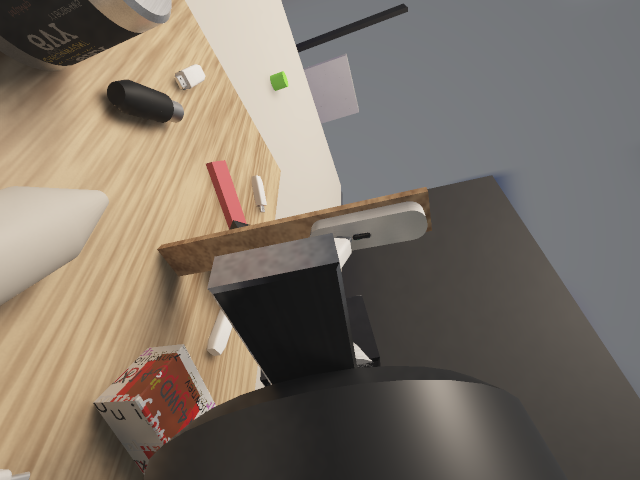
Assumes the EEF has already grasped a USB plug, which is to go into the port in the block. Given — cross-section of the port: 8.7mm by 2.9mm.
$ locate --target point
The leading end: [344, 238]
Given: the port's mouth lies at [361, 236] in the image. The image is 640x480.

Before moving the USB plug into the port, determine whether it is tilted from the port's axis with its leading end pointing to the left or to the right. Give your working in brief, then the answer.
Leading end at [344, 238]
10 mm back along its center line: [336, 249]
If it were straight, that would be at [343, 251]
The difference has a component of 7.4 px to the left
At about 2.26 px/mm, that's 7.4 / 2.26 = 3.3 mm
Its rear end leans asin(3.3 / 10) = 19° that way, so its leading end points to the right
Answer: right

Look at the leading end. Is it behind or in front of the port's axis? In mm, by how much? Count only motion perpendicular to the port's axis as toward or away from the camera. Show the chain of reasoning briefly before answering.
Leading end at [344, 238], port at [361, 236]
Gap along the axis ≈ 1.4 mm
Pushed straight in, it lands at [344, 236]
Its miss has a component of 0.5 px away from the viewer
Scale that way ≈ 1.71 px/mm
Offset = 0.5 / 1.71 = 0.3 mm
Answer: behind, 0.3 mm

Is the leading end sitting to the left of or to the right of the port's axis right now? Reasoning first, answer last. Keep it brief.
Leading end at [344, 238], port at [361, 236]
Gap along the axis ≈ 1.4 mm
Pushed straight in, it lands at [344, 236]
Its miss has a component of 17.2 px to the left
Scale that way ≈ 2.13 px/mm
Offset = 17.2 / 2.13 = 8.1 mm
Answer: left

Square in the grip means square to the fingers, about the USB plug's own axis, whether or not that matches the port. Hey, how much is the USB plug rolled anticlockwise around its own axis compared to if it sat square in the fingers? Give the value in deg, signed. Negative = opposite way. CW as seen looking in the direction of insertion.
6
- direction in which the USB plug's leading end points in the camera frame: [0.42, -0.48, 0.77]
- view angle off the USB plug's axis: 36 degrees
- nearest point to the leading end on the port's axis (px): [361, 238]
